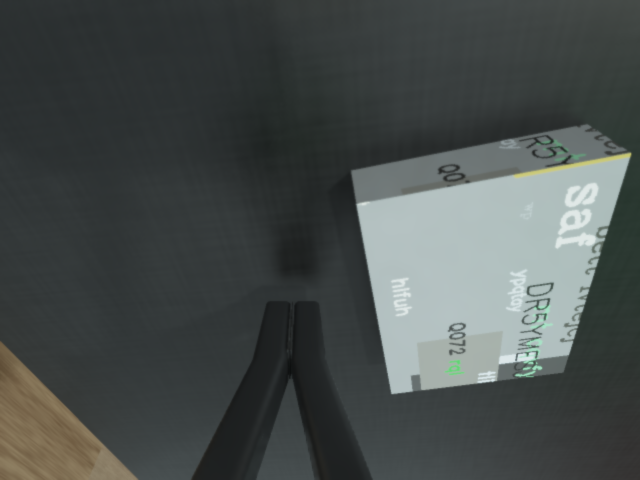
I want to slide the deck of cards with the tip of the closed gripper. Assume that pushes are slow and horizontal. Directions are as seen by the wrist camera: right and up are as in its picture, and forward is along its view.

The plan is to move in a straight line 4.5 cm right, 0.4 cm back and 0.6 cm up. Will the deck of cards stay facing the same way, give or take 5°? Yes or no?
Yes
